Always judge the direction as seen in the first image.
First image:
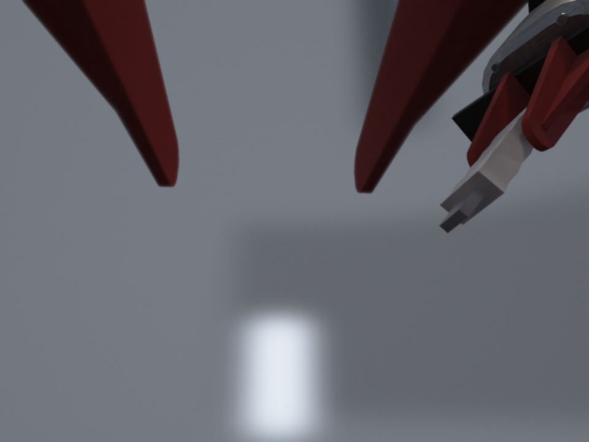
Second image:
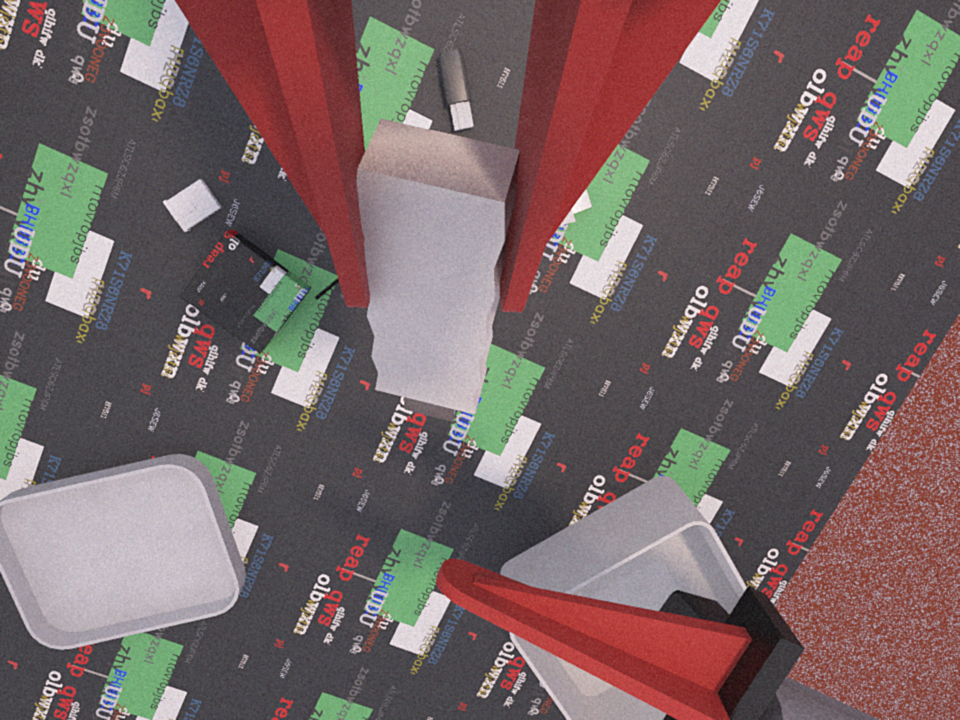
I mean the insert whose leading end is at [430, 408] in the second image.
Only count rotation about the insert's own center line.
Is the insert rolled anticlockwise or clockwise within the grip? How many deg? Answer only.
14° anticlockwise
